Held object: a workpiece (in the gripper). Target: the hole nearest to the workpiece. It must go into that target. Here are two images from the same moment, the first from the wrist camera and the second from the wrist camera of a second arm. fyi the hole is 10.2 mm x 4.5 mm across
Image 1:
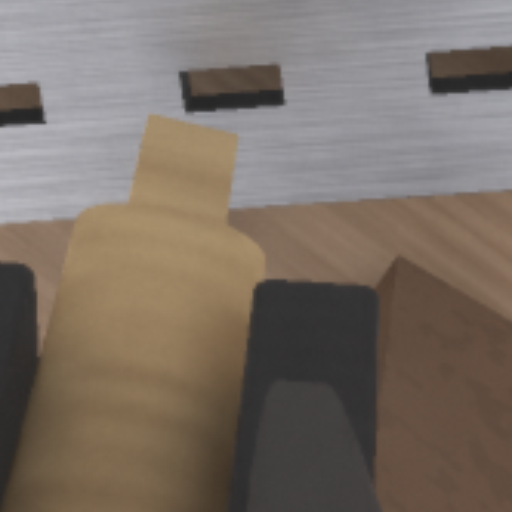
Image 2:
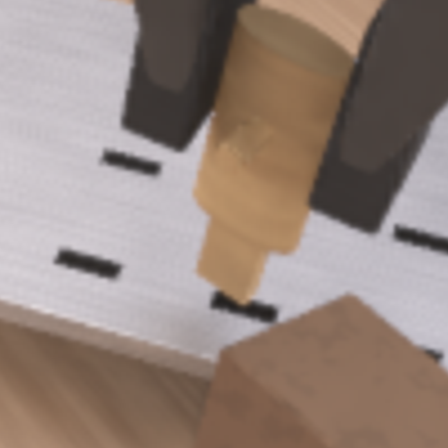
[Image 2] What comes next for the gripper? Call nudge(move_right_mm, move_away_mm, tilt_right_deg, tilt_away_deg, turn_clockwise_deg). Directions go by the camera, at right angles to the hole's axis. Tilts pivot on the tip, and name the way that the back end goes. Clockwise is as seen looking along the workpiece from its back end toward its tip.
nudge(3.6, 2.2, -1, 12, -22)

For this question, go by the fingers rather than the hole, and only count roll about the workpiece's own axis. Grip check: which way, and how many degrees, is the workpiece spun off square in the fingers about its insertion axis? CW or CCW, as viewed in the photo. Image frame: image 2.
CW 12.1°

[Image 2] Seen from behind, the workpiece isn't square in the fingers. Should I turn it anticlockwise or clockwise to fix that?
anticlockwise

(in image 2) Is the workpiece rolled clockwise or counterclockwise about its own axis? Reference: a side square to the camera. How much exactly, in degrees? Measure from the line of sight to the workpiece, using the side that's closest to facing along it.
Hard to tell from this view: somewhere between 39.0° clockwise and 10.0° clockwise. A closer look or another angle would help.
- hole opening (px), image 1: (231, 88)
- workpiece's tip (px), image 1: (190, 136)
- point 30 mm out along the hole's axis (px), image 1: (176, 240)
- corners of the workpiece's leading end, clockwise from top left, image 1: (151, 113), (236, 133), (229, 158), (144, 138)
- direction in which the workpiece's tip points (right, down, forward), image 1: [0.06, -0.44, 0.89]
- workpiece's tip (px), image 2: (225, 283)
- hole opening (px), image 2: (244, 307)
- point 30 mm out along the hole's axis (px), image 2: (287, 148)
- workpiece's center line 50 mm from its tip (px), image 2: (297, 41)
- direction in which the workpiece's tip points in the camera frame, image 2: [-0.03, 0.64, 0.77]
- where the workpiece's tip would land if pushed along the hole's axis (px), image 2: (218, 310)
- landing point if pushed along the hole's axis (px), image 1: (199, 112)
